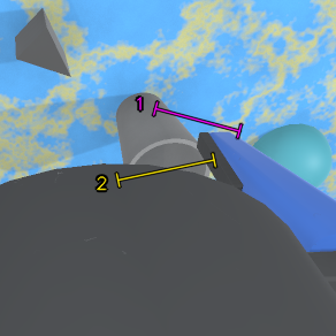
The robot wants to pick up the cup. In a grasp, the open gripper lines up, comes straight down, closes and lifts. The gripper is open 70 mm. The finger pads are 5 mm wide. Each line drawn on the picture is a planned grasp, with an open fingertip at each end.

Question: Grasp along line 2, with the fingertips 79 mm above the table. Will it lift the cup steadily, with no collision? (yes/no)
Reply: yes
